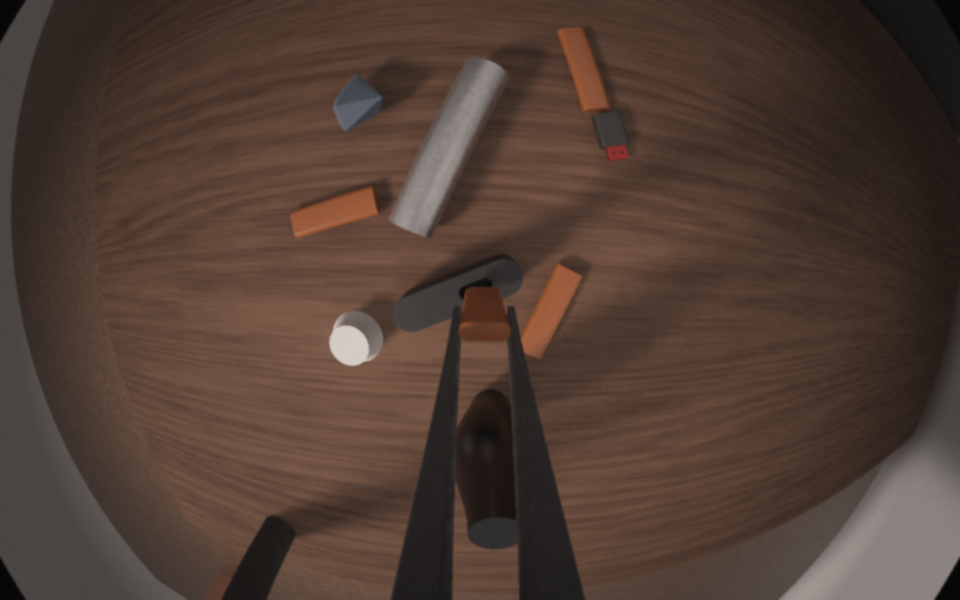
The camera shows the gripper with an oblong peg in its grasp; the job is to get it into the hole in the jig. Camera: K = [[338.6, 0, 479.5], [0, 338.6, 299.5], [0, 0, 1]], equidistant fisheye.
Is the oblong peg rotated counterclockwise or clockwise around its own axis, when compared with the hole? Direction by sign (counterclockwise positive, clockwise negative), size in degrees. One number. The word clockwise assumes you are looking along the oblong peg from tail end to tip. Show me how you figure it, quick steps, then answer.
Across its tip, its midline runs from (465, 293) to (500, 293)
Matched to the hole, that would run from (466, 300) to (499, 287)
So it's rolled about 22° clockwise
=> -22

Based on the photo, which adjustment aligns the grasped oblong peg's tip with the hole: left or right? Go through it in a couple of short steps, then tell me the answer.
Tip at (483, 293), hole at (475, 289)
Gap along the axis ≈ 8.0 mm
Pushed straight in, it lands at (482, 290)
Its miss has a component of 7.3 px right
Scale that way ≈ 1.76 px/mm
Offset = 7.3 / 1.76 = 4.1 mm
=> Left

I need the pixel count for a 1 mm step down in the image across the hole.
1.7

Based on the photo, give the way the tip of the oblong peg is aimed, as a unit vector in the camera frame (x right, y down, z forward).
[0.00, -0.24, 0.97]

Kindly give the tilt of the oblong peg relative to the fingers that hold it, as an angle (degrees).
26 deg
